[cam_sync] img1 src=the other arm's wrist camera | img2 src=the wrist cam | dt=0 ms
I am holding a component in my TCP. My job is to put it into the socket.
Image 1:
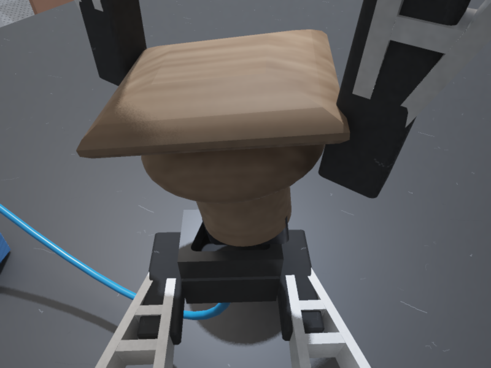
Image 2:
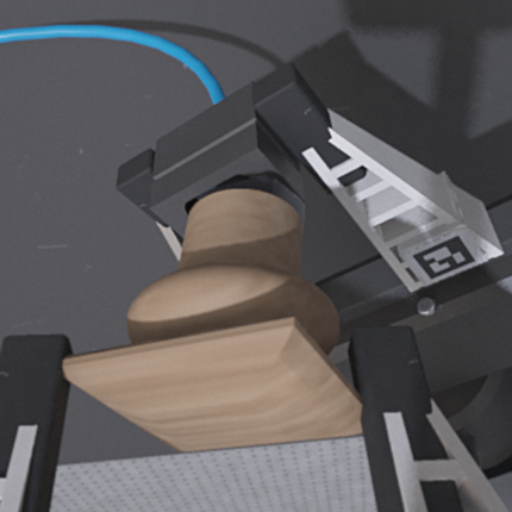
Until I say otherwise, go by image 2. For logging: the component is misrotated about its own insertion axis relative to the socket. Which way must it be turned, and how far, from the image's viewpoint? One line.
counterclockwise 7 degrees
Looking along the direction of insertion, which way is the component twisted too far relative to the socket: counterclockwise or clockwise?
clockwise
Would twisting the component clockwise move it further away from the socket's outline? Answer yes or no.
Yes
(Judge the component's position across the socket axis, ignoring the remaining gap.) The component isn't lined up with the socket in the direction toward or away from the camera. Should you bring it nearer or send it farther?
Farther
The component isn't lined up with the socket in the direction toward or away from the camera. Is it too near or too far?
Too near
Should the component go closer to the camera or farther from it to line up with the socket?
Farther
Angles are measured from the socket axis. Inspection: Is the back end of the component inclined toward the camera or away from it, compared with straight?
The back end is inclined 5° away from the camera.
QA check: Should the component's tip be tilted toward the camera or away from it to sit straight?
The tip should be tilted 5° away from the camera.
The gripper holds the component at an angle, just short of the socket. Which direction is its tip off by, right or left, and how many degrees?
Right, 8 degrees
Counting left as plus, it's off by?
-4.4 mm
